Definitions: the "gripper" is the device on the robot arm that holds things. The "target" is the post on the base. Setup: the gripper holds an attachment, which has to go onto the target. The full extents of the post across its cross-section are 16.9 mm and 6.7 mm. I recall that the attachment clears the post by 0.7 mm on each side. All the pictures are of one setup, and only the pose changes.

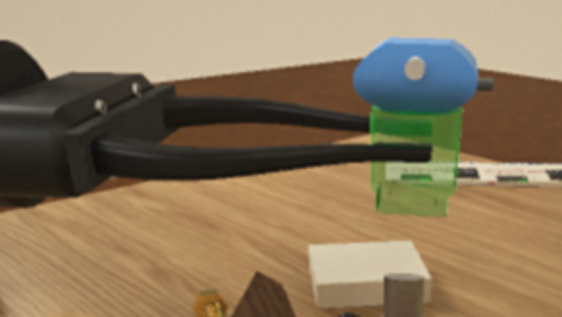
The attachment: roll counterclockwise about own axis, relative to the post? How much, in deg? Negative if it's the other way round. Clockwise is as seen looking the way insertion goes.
-3
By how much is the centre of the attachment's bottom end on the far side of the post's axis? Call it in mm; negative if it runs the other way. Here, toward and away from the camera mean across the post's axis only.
-0.1
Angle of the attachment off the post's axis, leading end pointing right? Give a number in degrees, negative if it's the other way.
0
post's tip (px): (404, 276)

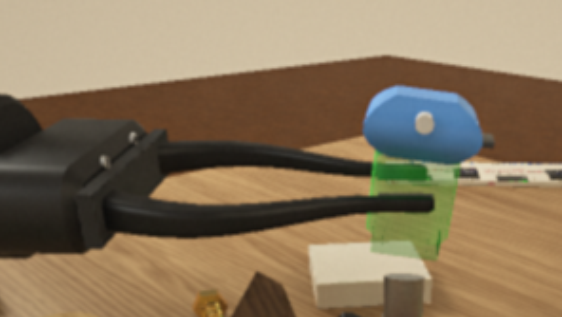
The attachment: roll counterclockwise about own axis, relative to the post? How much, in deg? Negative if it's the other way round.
1
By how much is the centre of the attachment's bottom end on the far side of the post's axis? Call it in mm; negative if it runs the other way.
0.0
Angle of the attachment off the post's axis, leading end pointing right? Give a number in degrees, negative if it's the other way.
-6
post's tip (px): (404, 276)

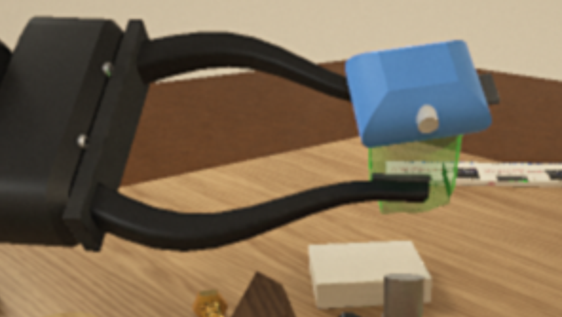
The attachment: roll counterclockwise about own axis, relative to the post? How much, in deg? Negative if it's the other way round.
14
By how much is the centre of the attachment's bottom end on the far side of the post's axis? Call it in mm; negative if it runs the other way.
1.1
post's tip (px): (404, 276)
